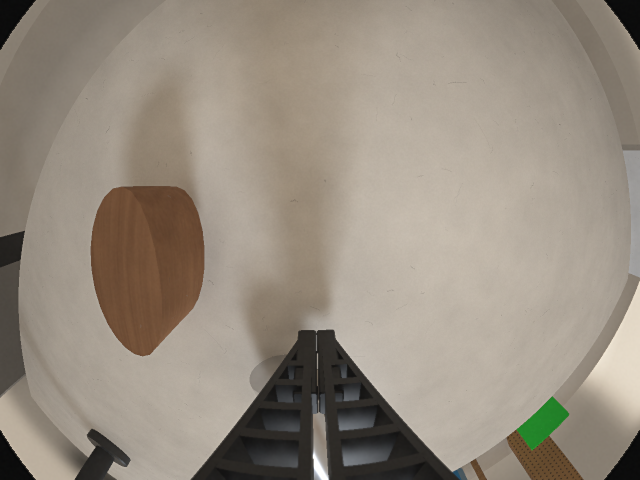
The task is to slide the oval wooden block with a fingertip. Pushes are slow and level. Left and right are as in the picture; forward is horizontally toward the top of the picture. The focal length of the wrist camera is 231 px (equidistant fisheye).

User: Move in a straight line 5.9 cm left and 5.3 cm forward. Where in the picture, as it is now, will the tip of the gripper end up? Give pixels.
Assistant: (179, 226)

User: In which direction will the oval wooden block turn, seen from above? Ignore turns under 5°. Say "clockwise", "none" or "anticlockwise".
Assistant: anticlockwise
